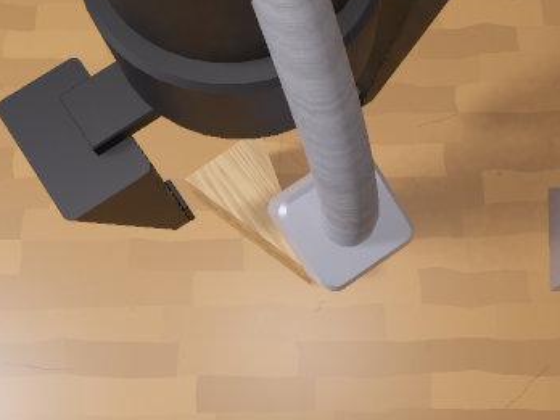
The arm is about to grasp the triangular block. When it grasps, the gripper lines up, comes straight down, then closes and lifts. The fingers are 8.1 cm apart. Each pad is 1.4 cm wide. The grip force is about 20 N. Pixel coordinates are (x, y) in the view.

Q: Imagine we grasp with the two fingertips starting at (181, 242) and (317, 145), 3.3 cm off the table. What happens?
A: It's held firmly, and lifts cleanly.
